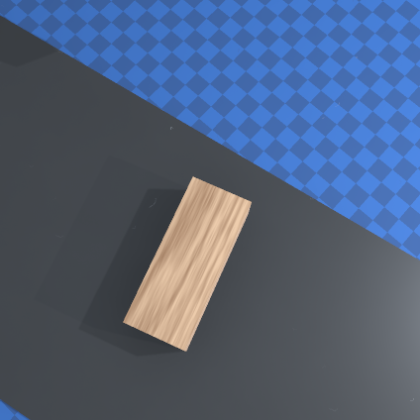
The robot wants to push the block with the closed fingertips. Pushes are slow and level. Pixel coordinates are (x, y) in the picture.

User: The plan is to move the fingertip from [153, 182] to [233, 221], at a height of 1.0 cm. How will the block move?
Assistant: It slides, and turns clockwise by about 35° (seen from above).
